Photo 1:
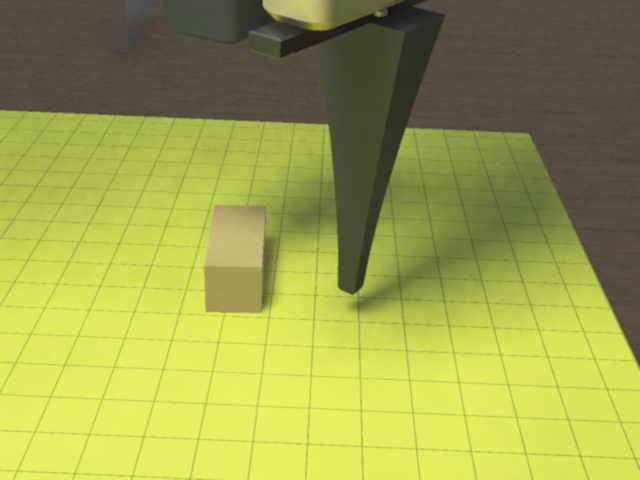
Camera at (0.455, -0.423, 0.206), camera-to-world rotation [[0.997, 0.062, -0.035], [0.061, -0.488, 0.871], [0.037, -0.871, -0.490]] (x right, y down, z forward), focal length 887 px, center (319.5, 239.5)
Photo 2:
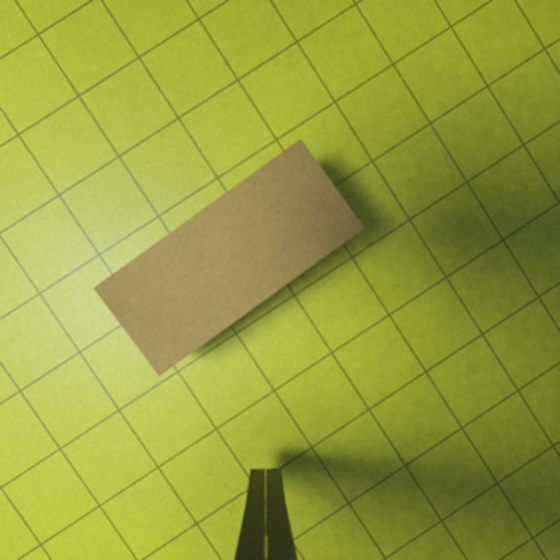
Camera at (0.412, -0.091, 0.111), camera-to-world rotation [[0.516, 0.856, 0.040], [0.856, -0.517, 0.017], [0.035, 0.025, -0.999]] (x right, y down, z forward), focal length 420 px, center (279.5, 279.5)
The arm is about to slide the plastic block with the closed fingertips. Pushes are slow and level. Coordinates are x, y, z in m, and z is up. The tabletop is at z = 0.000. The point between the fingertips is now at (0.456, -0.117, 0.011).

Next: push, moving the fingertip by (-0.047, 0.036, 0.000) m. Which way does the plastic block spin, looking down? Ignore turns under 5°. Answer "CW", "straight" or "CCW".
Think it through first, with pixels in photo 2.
The push goes from (265, 481) to (294, 234).
In photo 2, it goes mostly up.
The center of mass is at (233, 258).
The push's line passes right of the center of mass.
Pushing up, right of the center of mass, turns it counterclockwise.
Answer: CCW
